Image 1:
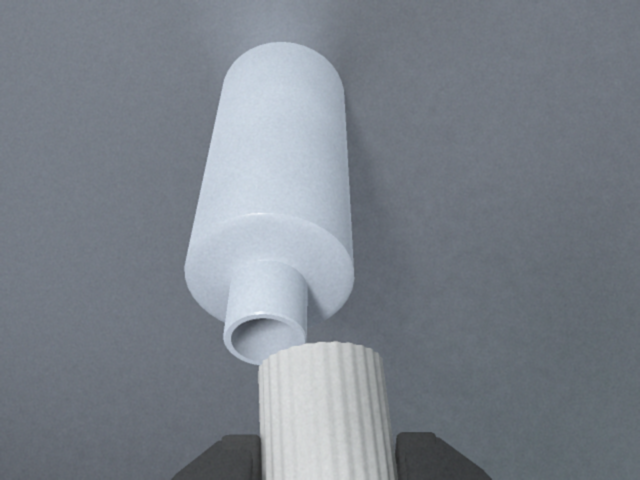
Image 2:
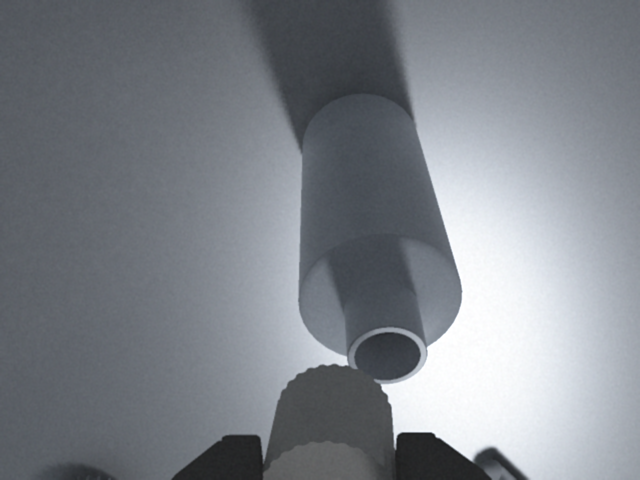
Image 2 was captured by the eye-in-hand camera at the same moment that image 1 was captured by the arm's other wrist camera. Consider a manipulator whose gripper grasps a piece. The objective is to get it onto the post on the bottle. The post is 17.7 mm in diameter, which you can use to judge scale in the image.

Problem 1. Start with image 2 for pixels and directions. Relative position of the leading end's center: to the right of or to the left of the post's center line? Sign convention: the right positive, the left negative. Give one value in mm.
-12

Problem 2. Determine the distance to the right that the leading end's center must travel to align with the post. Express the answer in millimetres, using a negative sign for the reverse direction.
12

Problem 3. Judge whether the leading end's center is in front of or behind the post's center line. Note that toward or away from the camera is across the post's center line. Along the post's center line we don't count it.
behind

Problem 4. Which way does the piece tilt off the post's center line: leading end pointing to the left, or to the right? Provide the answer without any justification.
right

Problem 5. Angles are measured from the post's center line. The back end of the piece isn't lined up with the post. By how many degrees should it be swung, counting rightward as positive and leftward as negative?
+2.8°

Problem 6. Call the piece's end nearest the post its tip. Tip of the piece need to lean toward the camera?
Yes

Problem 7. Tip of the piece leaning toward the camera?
No

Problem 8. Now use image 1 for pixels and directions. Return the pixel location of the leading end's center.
[320, 367]

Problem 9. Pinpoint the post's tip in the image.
[265, 340]

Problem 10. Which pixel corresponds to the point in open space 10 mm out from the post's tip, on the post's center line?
[262, 379]

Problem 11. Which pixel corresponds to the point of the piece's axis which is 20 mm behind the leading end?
[329, 472]

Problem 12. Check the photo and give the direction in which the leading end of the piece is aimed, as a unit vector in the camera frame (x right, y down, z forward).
[-0.07, -0.84, 0.54]

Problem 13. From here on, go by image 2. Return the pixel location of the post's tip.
[387, 356]

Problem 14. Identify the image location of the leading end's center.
[334, 415]

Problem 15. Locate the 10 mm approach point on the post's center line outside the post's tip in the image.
[391, 391]

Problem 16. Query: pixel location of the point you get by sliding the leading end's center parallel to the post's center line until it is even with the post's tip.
[332, 375]

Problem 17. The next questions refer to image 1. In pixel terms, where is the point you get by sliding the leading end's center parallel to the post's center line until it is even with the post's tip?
[320, 323]

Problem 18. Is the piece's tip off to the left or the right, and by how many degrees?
The left, 4.9°

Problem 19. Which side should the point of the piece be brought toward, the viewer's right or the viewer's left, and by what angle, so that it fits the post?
The viewer's right, 4.9°
